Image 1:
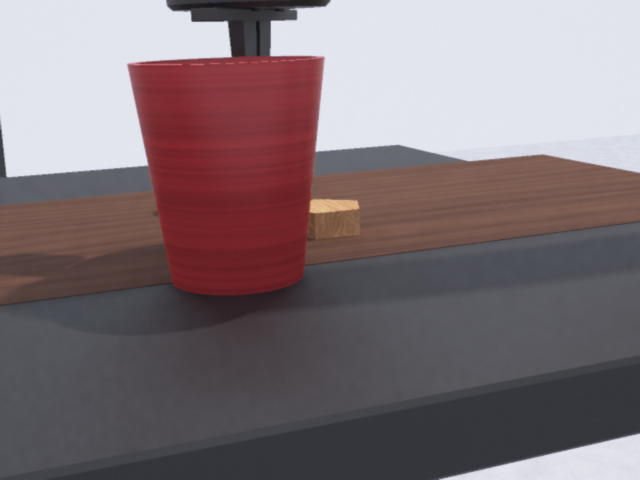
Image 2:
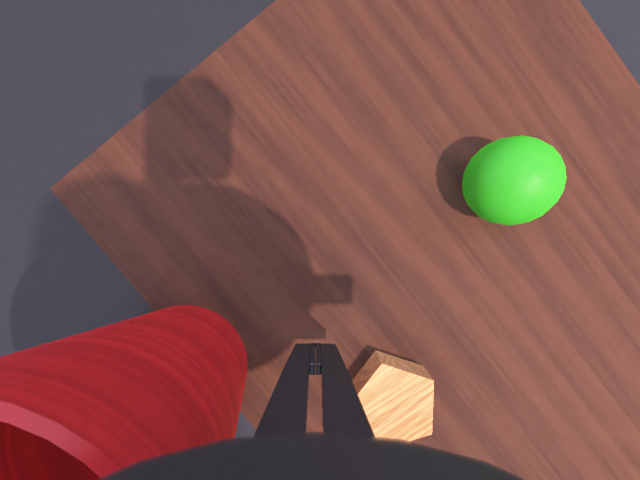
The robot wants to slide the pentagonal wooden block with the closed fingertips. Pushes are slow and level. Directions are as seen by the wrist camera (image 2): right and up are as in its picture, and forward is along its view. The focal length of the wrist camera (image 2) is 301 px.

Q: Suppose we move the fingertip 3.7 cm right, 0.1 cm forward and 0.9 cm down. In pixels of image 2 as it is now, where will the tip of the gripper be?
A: (393, 365)

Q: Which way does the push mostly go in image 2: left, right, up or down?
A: right

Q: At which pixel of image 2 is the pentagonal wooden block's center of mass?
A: (391, 398)

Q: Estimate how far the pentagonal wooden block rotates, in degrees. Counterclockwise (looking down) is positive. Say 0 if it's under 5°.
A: -32

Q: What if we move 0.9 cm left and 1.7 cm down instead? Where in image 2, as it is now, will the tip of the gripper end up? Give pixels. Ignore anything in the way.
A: (296, 382)

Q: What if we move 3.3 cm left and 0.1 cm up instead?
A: (245, 346)

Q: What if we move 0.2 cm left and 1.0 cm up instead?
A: (311, 326)

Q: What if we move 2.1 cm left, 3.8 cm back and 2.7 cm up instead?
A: (253, 307)
